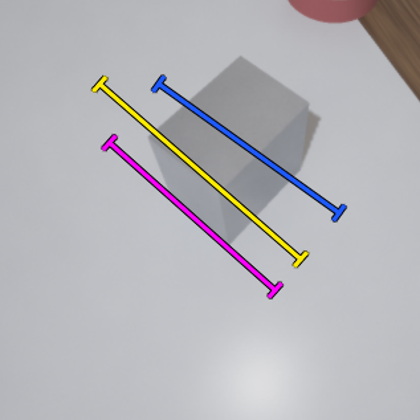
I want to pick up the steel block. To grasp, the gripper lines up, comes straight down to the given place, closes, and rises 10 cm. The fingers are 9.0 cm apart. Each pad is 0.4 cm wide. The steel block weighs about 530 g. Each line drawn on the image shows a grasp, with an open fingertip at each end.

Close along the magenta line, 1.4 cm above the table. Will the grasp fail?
Yes.
